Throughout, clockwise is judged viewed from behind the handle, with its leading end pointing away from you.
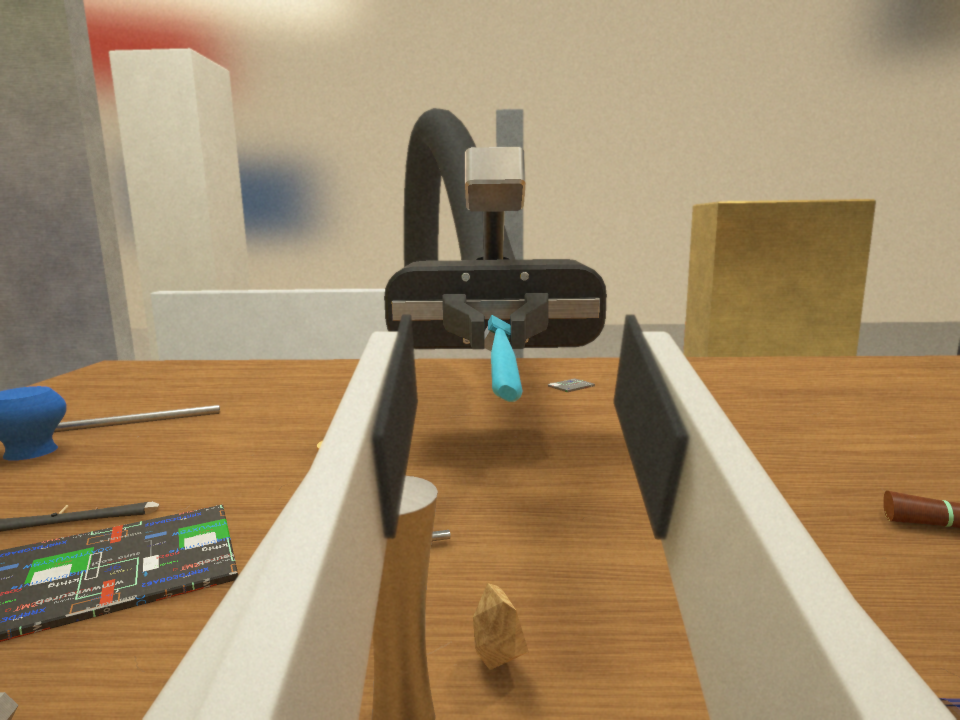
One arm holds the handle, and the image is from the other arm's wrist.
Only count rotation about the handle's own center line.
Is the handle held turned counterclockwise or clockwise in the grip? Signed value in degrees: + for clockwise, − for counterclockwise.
-30
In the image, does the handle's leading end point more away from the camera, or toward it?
toward
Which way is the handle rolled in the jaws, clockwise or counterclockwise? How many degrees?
counterclockwise, 30°
